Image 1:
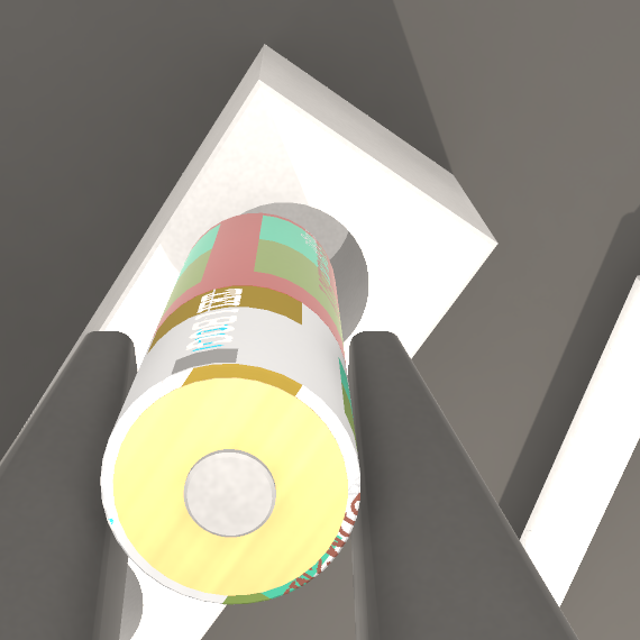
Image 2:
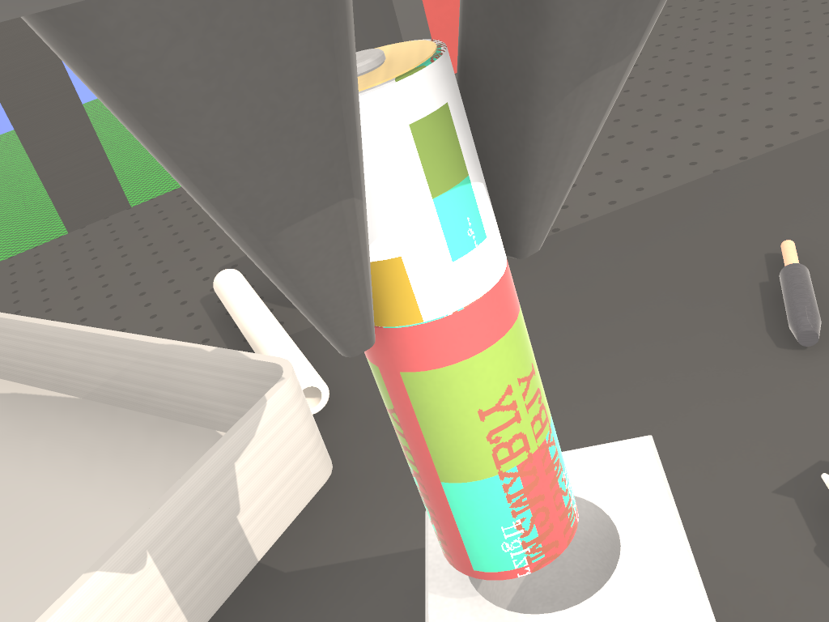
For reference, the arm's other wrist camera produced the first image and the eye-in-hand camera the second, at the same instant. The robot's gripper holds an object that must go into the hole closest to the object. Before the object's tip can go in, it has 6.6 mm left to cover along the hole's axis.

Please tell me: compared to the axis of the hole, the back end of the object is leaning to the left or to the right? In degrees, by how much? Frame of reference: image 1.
1° left
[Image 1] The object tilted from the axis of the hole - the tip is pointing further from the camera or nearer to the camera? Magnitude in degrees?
3° further
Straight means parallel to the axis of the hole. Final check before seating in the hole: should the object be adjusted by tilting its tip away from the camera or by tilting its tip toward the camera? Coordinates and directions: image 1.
It should be adjusted by tilting its tip 3° toward the camera.
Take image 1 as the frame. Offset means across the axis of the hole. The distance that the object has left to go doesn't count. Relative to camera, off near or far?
Near
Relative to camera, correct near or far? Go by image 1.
Far
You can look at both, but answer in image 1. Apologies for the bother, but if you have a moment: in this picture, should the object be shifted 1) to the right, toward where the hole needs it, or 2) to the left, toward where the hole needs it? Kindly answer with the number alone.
1
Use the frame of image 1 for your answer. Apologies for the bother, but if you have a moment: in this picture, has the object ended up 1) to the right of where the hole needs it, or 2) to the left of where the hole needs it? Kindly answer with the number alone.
2
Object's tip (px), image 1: [258, 290]
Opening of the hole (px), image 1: [284, 286]
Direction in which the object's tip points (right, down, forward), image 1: [0.01, -0.34, 0.94]
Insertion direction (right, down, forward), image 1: [0.00, -0.39, 0.92]
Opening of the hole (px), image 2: [541, 549]
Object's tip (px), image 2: [508, 527]
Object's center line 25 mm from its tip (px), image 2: [463, 392]
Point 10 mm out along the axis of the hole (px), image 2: [528, 502]
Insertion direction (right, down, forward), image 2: [0.25, 0.83, 0.50]
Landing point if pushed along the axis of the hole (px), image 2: [517, 557]
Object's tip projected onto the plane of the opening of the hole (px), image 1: [259, 276]
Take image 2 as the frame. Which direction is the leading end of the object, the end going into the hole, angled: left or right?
right
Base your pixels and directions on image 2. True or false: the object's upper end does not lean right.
true
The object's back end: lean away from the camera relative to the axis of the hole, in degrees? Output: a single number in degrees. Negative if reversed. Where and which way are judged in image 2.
3
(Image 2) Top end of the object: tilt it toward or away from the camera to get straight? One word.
toward
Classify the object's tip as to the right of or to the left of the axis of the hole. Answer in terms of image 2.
Left
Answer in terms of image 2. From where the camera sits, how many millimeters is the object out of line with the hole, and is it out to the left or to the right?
4 mm, to the left
